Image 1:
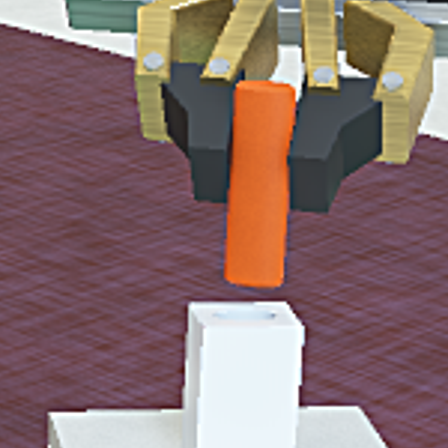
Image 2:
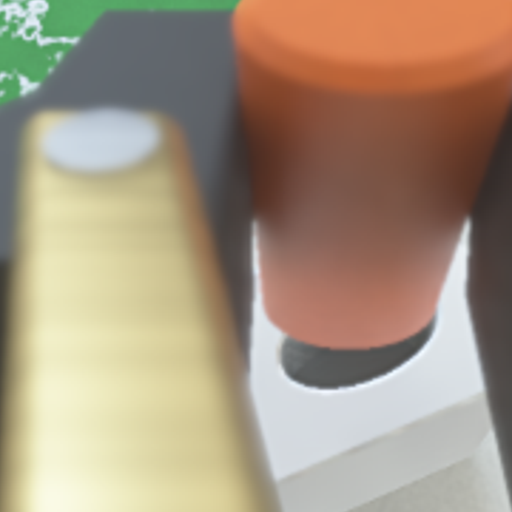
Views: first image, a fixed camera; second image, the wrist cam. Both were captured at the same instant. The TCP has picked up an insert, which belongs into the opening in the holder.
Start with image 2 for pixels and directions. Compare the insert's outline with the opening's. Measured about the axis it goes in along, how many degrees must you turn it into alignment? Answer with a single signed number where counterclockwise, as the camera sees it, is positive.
+22 degrees

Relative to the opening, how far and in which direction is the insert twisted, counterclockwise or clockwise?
It's twisted 22° clockwise.

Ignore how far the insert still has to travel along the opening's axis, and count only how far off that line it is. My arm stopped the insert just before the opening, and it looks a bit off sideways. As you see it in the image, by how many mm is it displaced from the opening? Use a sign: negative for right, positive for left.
+1.2 mm
